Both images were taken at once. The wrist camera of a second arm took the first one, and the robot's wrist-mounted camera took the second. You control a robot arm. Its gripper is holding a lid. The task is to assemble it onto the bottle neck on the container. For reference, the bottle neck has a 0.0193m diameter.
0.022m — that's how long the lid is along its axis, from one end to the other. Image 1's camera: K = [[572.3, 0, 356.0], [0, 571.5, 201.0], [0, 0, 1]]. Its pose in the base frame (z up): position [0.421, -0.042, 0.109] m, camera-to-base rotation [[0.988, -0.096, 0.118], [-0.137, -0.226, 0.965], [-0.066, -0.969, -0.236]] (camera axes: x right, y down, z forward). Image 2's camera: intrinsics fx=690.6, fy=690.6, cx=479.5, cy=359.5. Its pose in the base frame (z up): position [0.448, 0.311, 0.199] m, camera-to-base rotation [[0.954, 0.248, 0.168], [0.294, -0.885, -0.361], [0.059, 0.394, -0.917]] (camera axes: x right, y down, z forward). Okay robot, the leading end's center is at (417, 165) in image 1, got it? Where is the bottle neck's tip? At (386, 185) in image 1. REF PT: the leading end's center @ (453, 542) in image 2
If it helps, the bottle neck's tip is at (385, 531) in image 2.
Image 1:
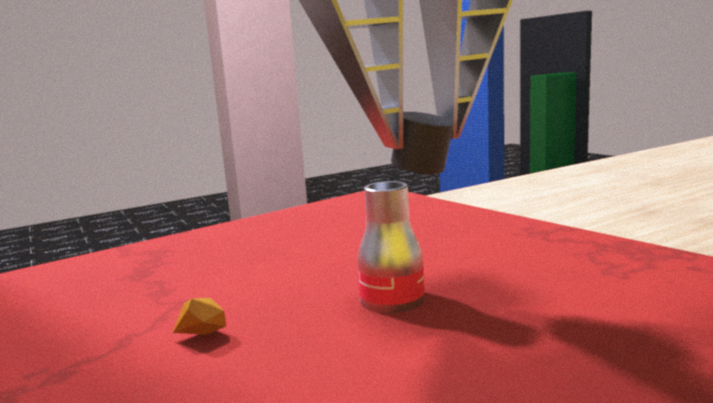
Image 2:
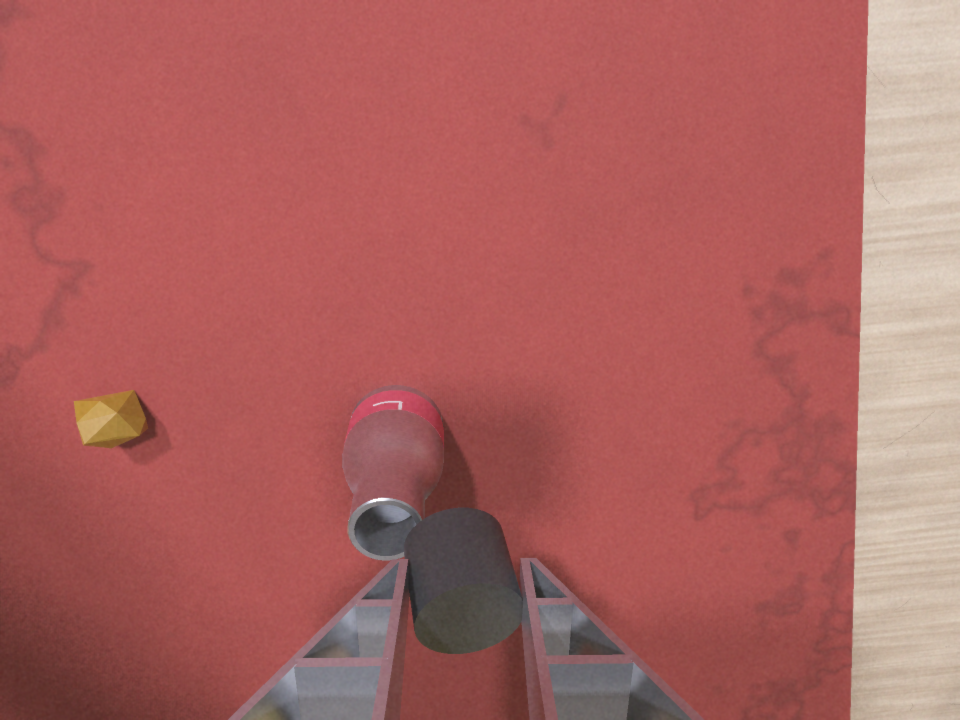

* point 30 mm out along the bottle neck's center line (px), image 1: (382, 118)
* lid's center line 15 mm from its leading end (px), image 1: (423, 133)
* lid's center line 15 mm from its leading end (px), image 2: (464, 593)
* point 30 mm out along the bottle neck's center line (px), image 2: (376, 618)
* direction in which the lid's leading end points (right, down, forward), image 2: [-0.19, -0.56, 0.81]
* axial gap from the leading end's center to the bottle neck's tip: 6.7 mm
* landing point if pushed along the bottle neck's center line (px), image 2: (453, 525)
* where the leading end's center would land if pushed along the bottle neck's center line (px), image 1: (417, 180)
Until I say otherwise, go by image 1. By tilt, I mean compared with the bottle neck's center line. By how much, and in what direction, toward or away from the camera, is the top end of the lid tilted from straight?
6° toward the camera
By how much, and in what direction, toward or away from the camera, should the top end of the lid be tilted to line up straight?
6° away from the camera
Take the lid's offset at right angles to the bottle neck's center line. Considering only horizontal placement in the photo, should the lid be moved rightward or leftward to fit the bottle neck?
It should be moved leftward.
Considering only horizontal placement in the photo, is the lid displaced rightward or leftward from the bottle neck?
It's displaced rightward.
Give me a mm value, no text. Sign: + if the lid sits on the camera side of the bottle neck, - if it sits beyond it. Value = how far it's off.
-9.0
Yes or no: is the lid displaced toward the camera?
No
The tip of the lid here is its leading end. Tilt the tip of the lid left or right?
Right
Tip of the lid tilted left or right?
Left
